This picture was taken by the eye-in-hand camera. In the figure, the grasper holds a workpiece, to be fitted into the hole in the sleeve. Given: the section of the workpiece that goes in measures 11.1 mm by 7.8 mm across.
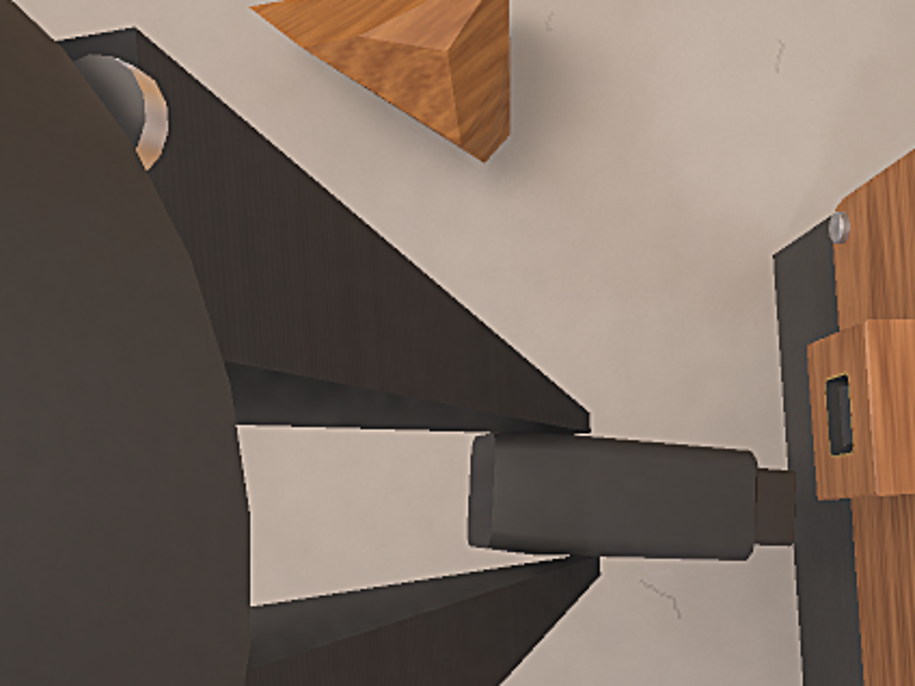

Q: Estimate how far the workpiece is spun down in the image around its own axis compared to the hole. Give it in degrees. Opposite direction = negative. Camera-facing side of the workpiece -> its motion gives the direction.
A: +1
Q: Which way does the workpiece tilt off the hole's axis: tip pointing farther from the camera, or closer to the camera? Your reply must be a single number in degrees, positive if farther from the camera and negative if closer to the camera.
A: +9
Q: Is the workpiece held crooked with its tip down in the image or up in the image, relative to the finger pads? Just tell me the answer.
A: down
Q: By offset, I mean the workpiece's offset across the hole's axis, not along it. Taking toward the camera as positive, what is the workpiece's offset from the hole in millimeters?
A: 1.2 mm
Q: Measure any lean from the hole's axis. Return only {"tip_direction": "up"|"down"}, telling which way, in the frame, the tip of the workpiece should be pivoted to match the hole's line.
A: {"tip_direction": "up"}
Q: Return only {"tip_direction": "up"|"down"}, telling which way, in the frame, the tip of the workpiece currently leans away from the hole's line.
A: {"tip_direction": "down"}
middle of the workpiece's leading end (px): [782, 508]
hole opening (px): [839, 415]
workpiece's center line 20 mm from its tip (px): [658, 501]
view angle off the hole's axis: 65°
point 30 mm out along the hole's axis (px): [647, 423]
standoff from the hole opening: 10.6 mm
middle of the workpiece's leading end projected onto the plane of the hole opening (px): [847, 503]
